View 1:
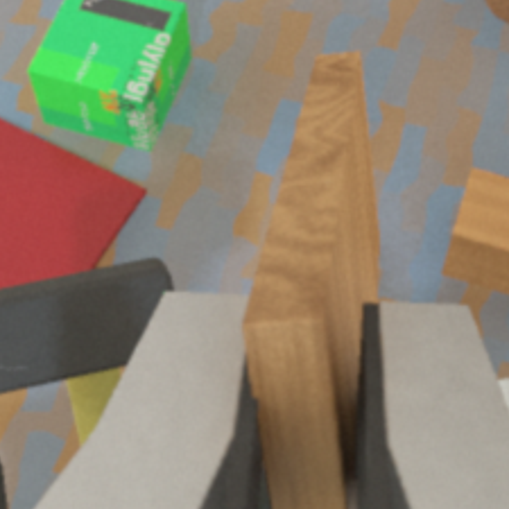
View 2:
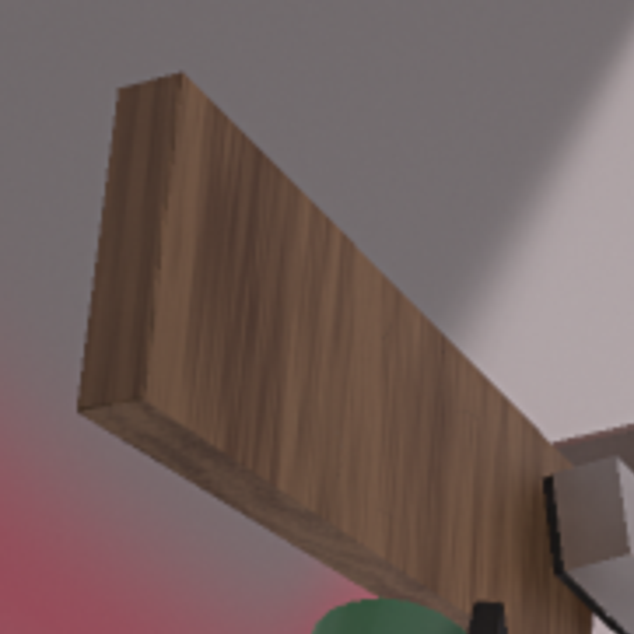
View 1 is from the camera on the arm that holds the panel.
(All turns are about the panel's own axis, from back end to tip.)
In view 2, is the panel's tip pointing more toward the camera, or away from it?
toward

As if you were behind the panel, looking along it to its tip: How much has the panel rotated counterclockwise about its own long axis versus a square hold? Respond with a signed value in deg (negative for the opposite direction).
9
